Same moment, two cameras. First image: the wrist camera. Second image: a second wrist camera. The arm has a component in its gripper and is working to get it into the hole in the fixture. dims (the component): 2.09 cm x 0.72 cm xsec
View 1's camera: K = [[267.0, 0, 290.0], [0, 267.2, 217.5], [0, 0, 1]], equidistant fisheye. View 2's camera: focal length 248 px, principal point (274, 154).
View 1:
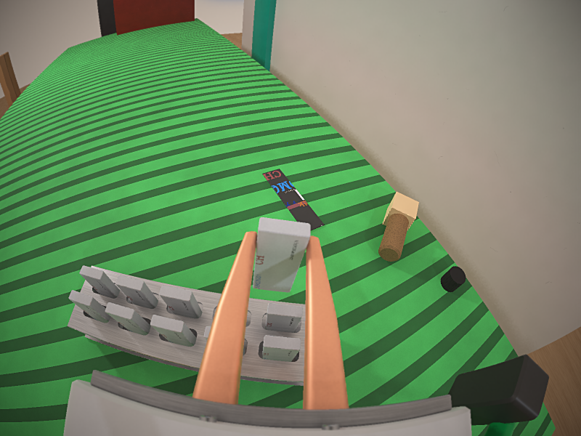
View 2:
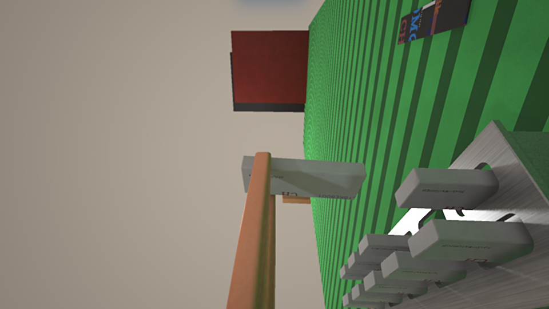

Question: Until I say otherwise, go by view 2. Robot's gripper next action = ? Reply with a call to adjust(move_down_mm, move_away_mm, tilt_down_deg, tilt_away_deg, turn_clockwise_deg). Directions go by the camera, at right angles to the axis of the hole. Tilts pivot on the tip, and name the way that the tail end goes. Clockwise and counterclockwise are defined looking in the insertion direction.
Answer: adjust(18.6, 17.8, 2, 2, 2)

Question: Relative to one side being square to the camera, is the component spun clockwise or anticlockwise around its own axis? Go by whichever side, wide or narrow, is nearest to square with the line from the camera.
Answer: Anticlockwise

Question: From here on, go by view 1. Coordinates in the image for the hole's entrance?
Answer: (231, 316)

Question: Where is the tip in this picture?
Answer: (271, 285)

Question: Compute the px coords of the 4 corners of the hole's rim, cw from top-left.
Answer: (214, 304), (252, 310), (249, 327), (211, 321)

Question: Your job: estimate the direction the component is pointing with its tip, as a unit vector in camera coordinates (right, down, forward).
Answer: [-0.16, 0.65, 0.75]

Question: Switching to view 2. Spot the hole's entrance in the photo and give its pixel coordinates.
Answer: (431, 225)

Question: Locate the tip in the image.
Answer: (358, 182)

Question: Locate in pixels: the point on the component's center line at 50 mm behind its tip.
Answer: (249, 175)

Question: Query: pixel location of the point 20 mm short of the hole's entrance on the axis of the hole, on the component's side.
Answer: (390, 223)

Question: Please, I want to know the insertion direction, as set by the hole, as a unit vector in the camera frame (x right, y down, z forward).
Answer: [1.00, 0.02, -0.06]

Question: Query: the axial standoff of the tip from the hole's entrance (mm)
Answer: 40.0 mm

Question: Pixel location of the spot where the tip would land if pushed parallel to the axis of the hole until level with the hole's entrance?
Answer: (450, 185)

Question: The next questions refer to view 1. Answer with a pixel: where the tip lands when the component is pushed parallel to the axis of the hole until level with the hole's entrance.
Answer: (268, 309)

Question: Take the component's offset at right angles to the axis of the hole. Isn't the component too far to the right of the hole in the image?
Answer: Yes

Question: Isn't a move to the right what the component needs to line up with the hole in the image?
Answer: No
